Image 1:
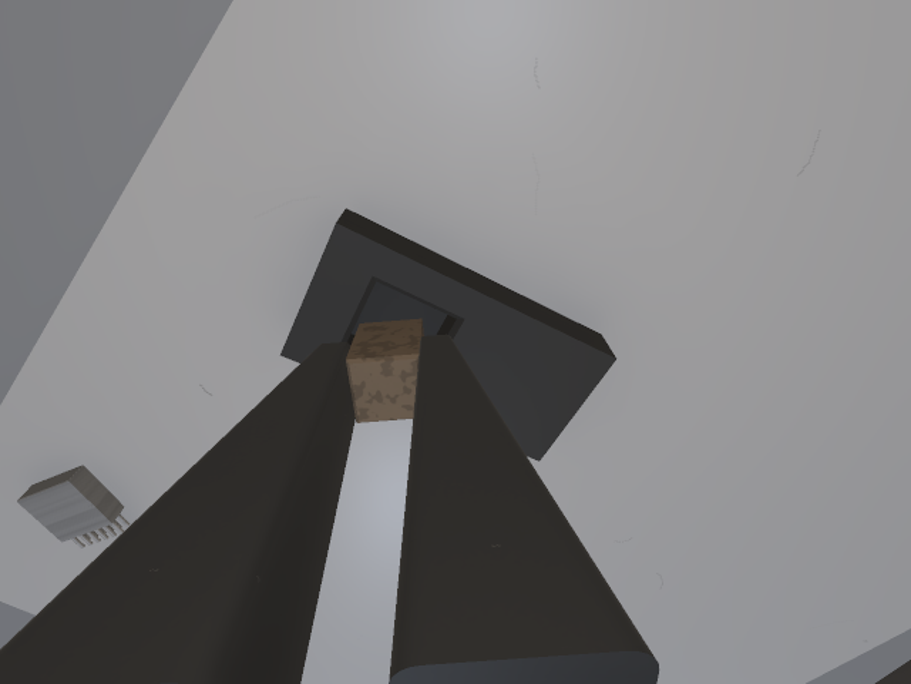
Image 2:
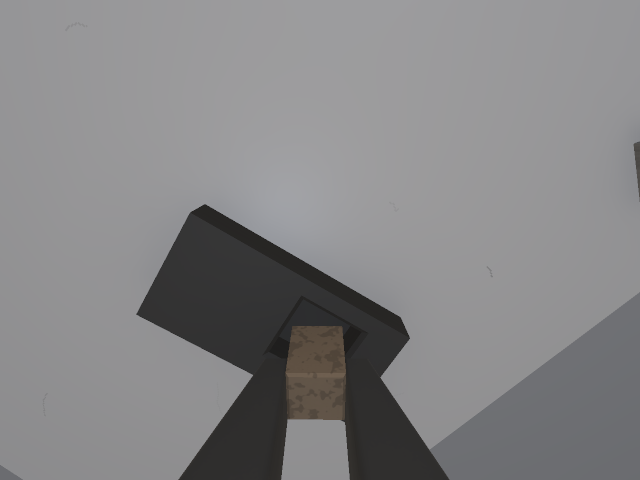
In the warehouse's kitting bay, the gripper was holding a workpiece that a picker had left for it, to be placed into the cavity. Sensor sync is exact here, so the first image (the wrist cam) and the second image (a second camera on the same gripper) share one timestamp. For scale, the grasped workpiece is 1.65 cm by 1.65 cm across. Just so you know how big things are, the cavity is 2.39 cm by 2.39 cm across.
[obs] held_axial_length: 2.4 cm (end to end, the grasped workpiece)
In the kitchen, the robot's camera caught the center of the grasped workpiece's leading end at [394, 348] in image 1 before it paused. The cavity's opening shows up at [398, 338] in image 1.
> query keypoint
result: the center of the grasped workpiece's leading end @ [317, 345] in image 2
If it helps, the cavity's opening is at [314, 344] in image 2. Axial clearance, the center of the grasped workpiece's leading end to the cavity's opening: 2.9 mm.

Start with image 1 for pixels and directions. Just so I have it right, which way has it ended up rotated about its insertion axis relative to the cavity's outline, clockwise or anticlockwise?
Anticlockwise
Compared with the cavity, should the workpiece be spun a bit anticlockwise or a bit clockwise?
clockwise
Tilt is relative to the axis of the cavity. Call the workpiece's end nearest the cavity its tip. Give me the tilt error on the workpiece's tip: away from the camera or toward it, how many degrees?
Away from the camera, 4.6°
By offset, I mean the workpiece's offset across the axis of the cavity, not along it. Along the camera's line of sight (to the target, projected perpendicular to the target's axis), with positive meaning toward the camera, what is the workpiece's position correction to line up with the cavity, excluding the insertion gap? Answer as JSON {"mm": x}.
{"mm": 1.6}
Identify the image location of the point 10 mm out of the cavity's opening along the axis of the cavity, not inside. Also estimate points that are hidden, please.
[395, 356]
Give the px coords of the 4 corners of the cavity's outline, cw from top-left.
[375, 283], [456, 321], [418, 388], [341, 355]
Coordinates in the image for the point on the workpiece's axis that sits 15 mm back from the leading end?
[390, 373]
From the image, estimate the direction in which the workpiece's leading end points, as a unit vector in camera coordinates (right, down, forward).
[-0.03, -0.39, 0.92]
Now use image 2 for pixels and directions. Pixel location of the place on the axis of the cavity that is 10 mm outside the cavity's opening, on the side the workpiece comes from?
[314, 361]
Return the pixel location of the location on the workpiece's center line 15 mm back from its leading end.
[316, 376]
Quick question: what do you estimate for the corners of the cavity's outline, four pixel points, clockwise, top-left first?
[303, 301], [362, 334], [325, 384], [268, 354]
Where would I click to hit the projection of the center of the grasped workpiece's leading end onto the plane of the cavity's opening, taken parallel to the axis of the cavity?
[317, 340]
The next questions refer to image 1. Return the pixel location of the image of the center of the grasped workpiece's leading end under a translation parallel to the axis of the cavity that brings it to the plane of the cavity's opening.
[395, 343]
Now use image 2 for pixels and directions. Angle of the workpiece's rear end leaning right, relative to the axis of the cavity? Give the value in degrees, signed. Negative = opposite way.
-0.5
